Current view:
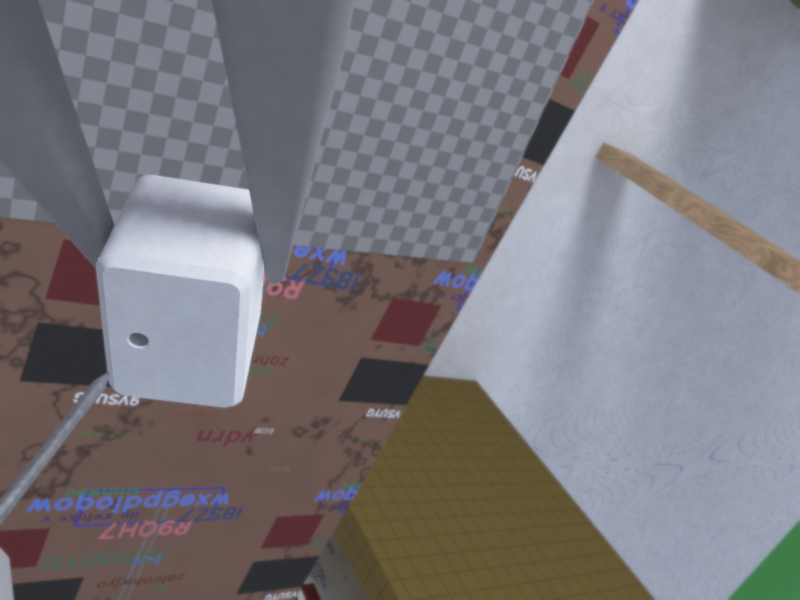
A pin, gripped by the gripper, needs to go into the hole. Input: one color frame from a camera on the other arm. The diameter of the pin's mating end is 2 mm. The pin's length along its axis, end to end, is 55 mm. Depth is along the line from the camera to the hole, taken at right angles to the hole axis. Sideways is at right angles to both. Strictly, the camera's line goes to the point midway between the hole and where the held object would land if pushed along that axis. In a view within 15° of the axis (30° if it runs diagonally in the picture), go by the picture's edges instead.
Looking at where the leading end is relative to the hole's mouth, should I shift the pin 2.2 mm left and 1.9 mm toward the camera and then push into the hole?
No. That move goes the wrong way. Swing the pin's tail end 12 degrees right, pivoting on its leading end. Shift the pin 2.2 mm right and 1.9 mm toward the camera. Then guide it straight in.
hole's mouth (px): (138, 340)
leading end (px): (109, 372)
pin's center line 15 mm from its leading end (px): (51, 446)
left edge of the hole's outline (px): (128, 337)
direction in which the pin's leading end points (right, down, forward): [0.18, -0.56, 0.81]
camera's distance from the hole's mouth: 11.9 cm
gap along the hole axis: 5.8 mm
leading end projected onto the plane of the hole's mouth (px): (120, 343)
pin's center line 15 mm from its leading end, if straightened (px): (75, 456)
